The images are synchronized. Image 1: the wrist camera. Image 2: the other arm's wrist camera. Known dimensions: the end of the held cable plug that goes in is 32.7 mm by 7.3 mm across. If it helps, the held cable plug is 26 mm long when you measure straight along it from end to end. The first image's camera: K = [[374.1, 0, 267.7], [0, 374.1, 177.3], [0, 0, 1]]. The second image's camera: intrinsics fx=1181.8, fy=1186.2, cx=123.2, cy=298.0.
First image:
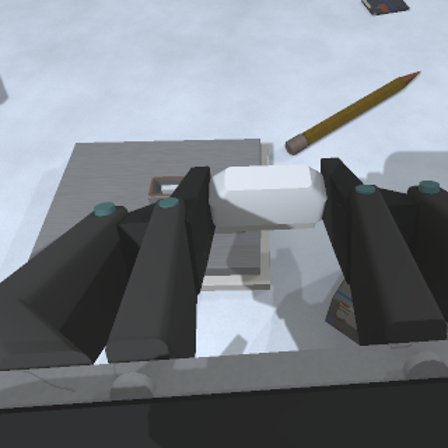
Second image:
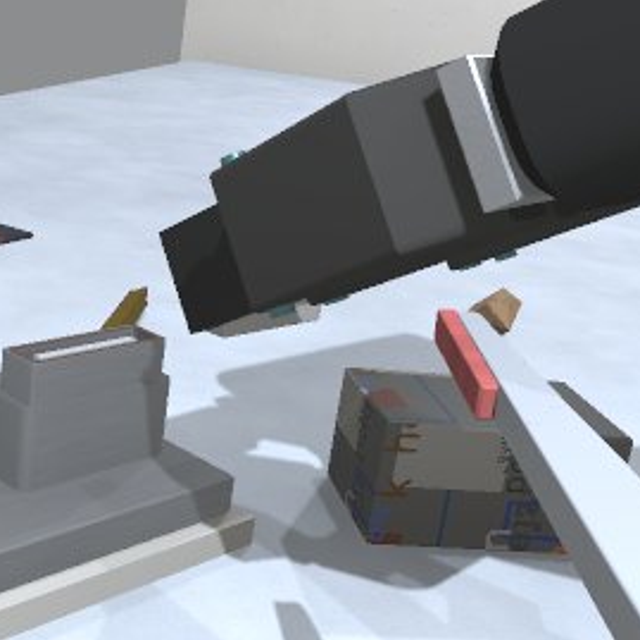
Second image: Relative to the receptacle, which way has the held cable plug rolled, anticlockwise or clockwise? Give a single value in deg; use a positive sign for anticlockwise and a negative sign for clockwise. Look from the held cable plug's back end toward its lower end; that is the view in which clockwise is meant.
3
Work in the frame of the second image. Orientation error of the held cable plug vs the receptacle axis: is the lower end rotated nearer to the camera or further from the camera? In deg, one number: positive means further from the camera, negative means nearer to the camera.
-2
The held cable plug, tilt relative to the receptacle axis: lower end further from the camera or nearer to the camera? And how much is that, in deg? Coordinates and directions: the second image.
2 deg nearer
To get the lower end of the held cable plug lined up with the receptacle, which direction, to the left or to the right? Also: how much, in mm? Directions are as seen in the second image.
36 mm left
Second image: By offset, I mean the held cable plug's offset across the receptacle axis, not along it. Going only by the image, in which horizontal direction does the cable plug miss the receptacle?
Rightward
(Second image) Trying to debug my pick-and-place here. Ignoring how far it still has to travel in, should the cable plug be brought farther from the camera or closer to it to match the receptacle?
Closer
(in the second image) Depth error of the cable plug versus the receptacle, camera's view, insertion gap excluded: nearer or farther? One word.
farther
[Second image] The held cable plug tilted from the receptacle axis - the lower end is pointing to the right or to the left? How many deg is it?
2 deg left
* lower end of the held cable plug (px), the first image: (266, 221)
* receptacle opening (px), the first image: (193, 185)
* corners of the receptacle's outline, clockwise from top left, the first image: (154, 178), (235, 177), (234, 192), (150, 194)
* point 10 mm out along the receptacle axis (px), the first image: (188, 170)
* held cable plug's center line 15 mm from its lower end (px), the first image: (267, 197)
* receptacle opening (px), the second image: (87, 343)
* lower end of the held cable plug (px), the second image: (260, 324)
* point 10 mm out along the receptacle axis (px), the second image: (91, 297)
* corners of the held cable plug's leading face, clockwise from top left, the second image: (196, 327), (293, 310), (319, 320), (223, 338)
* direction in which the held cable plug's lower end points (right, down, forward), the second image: [-0.13, 0.95, 0.27]
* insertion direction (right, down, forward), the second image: [-0.10, 0.95, 0.29]
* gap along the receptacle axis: 7 mm
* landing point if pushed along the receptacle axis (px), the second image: (256, 354)
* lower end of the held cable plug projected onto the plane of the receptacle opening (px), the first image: (267, 230)
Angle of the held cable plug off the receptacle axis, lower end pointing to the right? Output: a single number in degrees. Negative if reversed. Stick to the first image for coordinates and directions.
-2
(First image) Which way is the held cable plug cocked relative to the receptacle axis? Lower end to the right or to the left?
left
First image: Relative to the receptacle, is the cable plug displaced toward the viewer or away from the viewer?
Toward the viewer
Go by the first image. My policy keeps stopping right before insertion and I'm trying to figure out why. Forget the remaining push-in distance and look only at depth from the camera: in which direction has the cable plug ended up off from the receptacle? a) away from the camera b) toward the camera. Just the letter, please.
b
